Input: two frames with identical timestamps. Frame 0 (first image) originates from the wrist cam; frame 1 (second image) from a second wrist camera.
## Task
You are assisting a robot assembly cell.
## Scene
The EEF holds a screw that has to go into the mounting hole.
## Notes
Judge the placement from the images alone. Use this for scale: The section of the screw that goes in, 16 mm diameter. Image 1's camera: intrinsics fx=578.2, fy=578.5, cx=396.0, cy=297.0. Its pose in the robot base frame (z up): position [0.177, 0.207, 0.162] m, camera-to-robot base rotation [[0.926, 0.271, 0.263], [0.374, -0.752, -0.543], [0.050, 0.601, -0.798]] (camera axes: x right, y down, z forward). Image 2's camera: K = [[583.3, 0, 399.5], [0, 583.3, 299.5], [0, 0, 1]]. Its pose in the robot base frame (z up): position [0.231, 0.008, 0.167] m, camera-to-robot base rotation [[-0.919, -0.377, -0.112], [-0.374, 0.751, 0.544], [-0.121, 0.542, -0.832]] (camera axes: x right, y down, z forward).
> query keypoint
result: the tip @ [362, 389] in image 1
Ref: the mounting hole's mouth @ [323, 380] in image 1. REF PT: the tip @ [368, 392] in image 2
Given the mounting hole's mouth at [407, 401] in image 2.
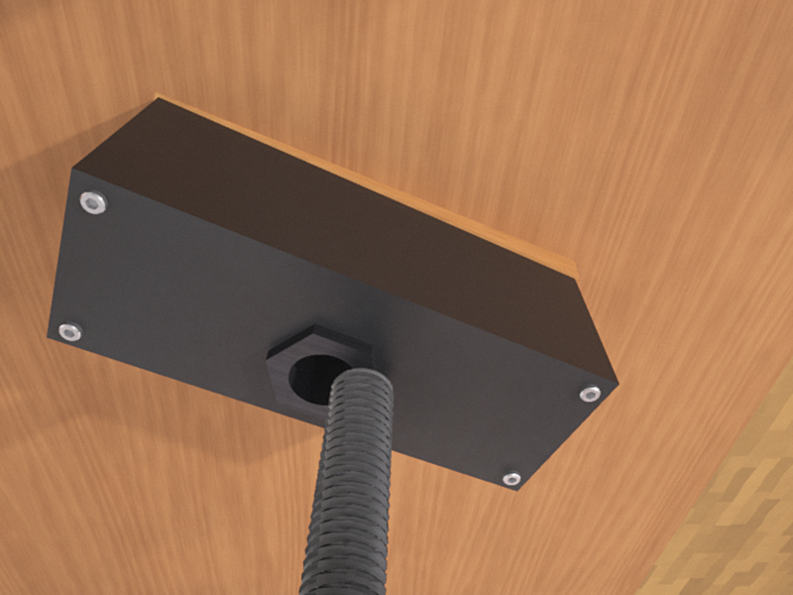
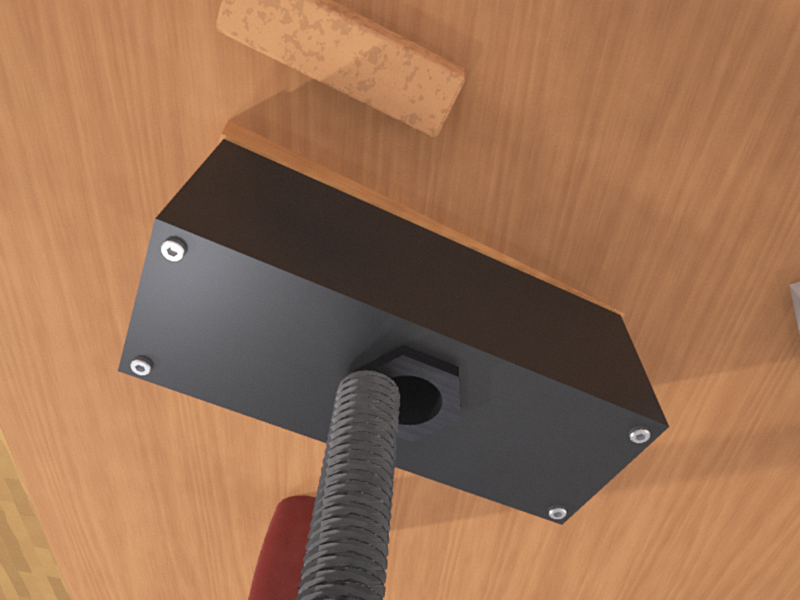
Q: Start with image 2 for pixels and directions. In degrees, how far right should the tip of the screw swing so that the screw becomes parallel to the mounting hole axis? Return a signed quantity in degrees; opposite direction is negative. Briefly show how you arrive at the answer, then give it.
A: Tip at [368, 392]
50 mm back along its center line: [342, 588]
If it were straight, that would be at [342, 587]
The difference has a component of 0.0 px left
At about 5.56 px/mm, that's 0.0 / 5.56 = 0.0 mm
Its tail end leans asin(0.0 / 50) = 0° that way
Final answer: 0

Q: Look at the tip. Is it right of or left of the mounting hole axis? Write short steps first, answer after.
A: Tip at [368, 392], mounting hole at [407, 401]
Gap along the axis ≈ 0.2 mm
Pushed straight in, it lands at [368, 392]
Its miss has a component of 39.7 px left
Scale that way ≈ 3.98 px/mm
Offset = 39.7 / 3.98 = 10.0 mm
Final answer: Left

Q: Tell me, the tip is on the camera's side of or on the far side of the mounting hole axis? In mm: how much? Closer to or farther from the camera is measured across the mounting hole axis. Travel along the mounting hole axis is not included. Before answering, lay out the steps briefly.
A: Image 2: tip at [368, 392], mounting hole at [407, 401]
Image 1: tip at [362, 389], mounting hole at [323, 380]
Let g be the gap along the axis, d the offset away from image 2's camera, and s the offset to the right in image 2
s ≈ -10.0 mm
In image 2 it looks -1.6 mm out along the axis: 0.71 g + 0.71 d + 0.03 s = -1.6
In image 1 it looks 0.6 mm out along the axis: 0.69 g - 0.71 d + 0.09 s = 0.6
Solving: g = 0.1 mm, d = -2.0 mm
Final answer: 2.0 mm to the camera's side
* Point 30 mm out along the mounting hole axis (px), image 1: [305, 480]
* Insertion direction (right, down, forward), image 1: [0.02, -0.57, 0.82]
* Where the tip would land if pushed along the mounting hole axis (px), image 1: [362, 389]
